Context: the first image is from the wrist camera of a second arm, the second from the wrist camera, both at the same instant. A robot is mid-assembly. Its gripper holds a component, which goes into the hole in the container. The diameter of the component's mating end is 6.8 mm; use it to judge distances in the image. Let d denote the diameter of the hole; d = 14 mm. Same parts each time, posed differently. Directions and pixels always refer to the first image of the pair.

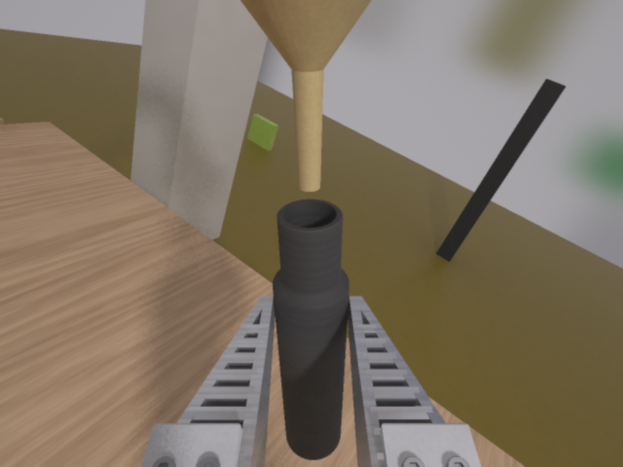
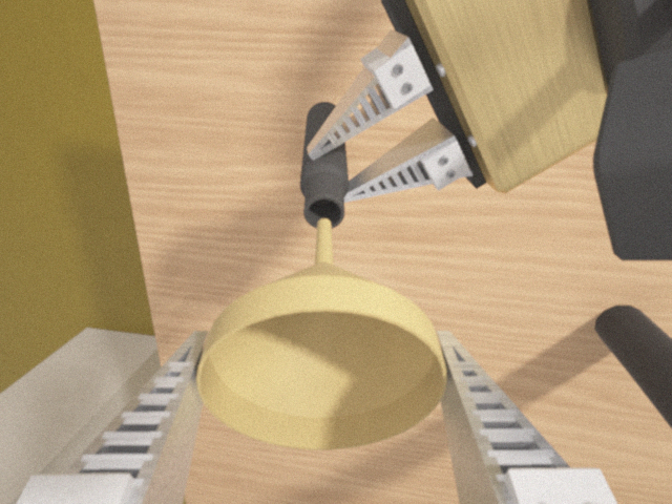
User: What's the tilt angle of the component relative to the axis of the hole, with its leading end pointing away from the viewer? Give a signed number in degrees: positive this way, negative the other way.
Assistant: 0.0

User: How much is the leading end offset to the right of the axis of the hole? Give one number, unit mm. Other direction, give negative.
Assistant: 0.0

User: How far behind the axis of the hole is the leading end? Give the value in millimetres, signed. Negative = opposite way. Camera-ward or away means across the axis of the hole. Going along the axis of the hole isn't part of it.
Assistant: 0.0
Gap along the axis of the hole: 7.6 mm

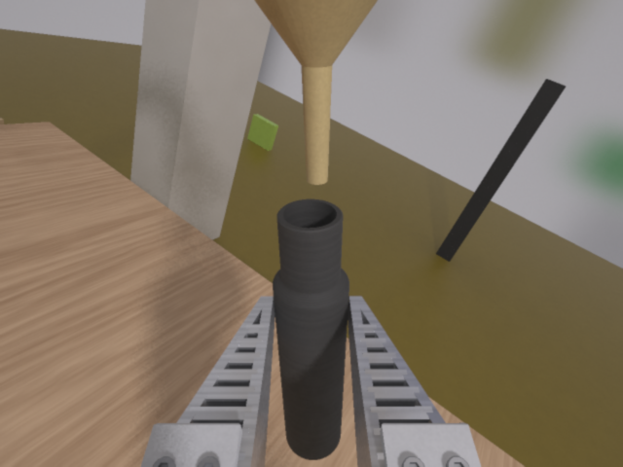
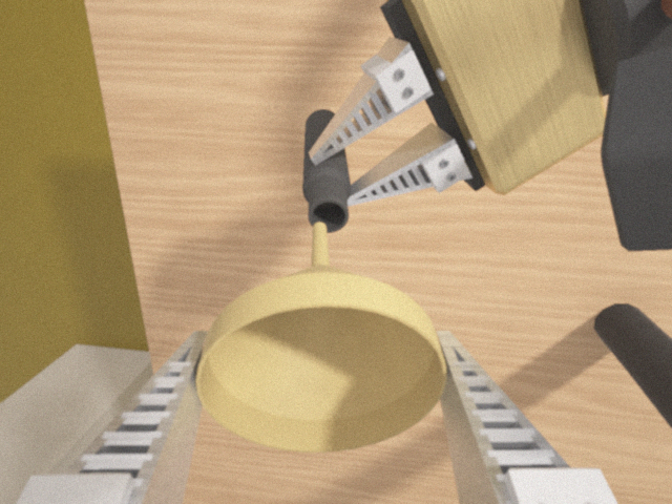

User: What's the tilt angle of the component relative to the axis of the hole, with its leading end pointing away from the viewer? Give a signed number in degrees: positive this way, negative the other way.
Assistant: 0.0

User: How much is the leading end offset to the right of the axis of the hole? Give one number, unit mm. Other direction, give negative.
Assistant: 1.9

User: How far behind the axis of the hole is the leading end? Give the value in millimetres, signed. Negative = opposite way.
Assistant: 3.4
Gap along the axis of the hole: 7.9 mm

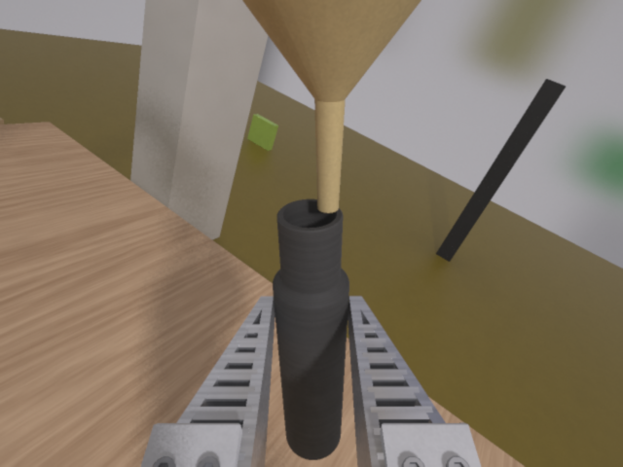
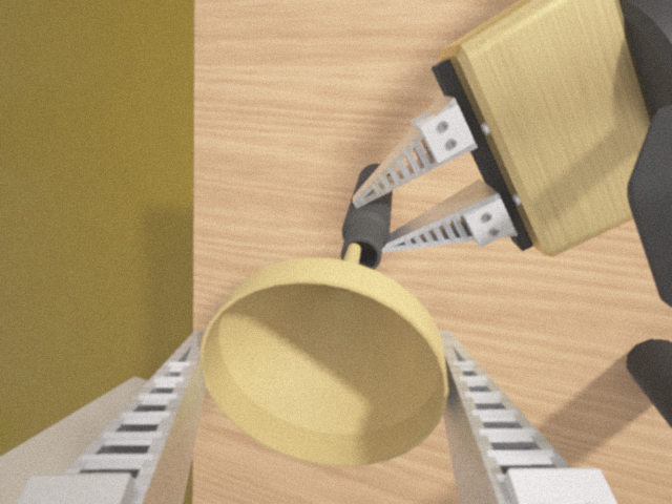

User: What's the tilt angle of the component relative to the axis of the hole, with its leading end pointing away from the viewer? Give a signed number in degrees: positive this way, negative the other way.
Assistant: -0.6

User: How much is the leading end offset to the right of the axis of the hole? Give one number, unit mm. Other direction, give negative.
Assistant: 4.7

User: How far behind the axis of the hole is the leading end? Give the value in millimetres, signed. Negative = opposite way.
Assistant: 0.5
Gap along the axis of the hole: 1.5 mm

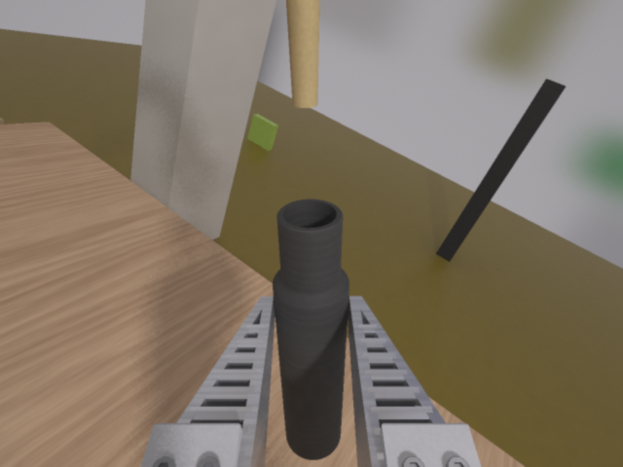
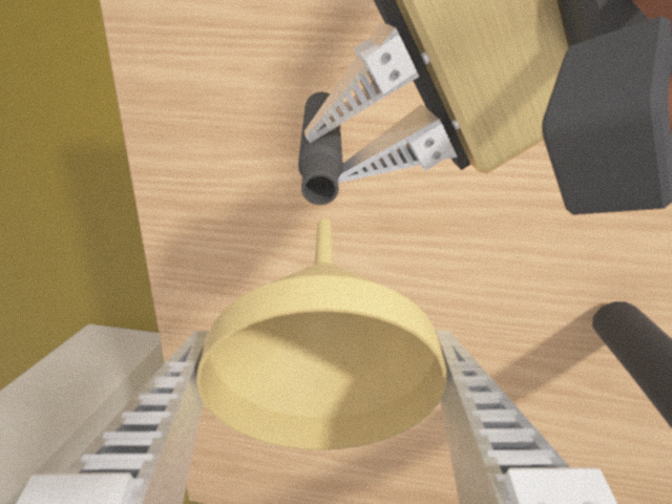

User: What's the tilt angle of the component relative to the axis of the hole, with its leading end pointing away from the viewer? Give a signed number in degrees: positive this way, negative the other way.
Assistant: 0.0

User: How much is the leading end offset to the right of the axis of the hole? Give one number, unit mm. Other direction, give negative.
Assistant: -0.7

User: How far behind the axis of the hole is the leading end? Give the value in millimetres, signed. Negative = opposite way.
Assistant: -1.9
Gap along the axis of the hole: 28.0 mm
